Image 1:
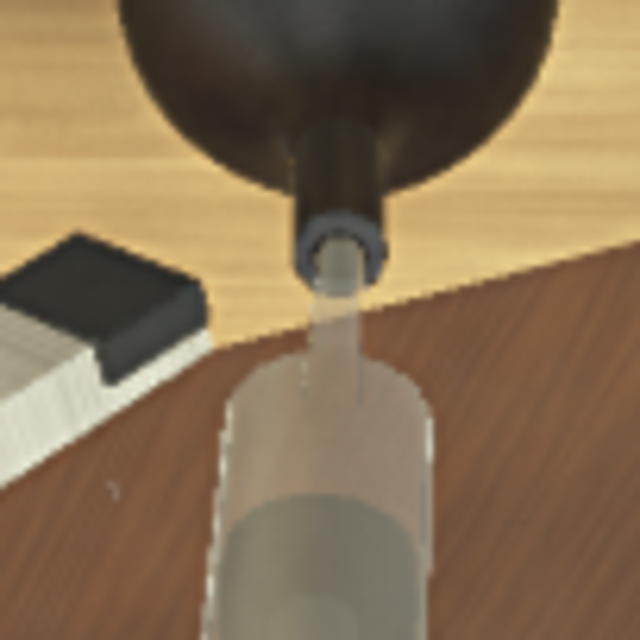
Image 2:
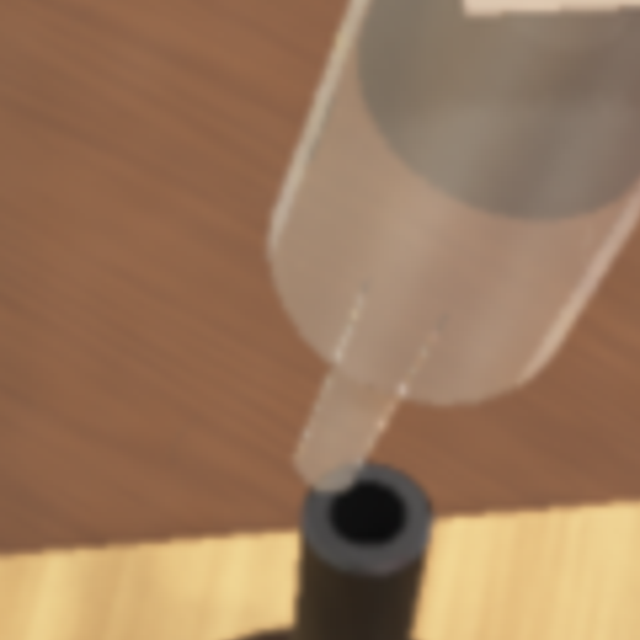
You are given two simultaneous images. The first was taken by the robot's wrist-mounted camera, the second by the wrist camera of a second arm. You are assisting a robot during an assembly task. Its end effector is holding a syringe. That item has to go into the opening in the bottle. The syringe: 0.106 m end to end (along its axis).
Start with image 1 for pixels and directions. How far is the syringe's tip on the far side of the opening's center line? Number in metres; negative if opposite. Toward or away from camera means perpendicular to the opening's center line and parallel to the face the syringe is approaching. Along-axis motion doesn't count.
-0.003
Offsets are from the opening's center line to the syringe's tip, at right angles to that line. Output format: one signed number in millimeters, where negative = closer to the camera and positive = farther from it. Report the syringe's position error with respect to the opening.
-3
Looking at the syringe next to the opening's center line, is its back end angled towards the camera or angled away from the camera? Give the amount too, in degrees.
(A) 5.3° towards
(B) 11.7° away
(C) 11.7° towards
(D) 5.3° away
B
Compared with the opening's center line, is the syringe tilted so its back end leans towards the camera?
No
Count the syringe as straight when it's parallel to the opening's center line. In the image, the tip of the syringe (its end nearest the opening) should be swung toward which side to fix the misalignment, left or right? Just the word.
left
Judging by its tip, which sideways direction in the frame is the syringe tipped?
Right
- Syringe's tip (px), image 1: (340, 253)
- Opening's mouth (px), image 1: (339, 257)
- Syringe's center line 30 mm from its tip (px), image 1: (322, 525)
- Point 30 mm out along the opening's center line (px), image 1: (340, 460)
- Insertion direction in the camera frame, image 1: [0.01, -0.58, 0.82]
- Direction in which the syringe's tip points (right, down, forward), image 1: [0.06, -0.73, 0.68]
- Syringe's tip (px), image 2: (325, 464)
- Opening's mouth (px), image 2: (368, 513)
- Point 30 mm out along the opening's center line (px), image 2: (414, 160)
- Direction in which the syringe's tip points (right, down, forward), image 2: [-0.20, 0.33, 0.92]
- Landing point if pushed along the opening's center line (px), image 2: (321, 505)
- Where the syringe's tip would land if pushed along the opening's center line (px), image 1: (340, 227)
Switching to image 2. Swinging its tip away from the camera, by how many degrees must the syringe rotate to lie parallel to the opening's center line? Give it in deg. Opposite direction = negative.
-3.5
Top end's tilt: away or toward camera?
toward
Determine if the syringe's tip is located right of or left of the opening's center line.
Left
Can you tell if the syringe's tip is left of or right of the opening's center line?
Left
